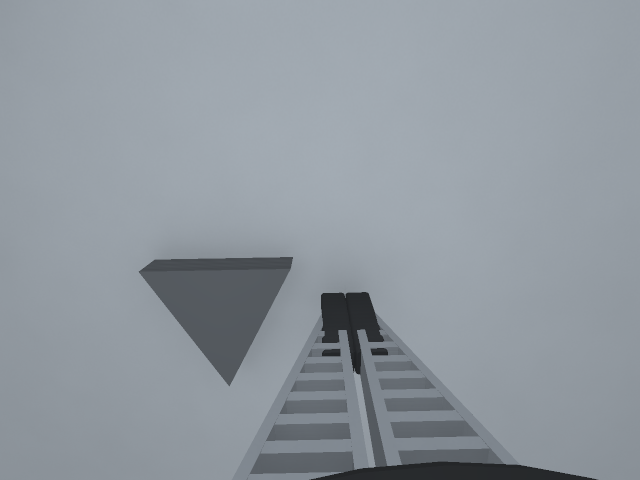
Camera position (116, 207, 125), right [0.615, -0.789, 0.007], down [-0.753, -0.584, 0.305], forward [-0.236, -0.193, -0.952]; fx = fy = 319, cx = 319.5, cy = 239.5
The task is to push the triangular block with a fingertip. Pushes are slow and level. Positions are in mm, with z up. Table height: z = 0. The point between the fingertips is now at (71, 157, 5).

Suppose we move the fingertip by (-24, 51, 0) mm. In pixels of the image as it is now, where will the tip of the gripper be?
(211, 276)

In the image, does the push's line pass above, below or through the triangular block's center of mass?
Above it

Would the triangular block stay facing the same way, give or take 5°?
No.
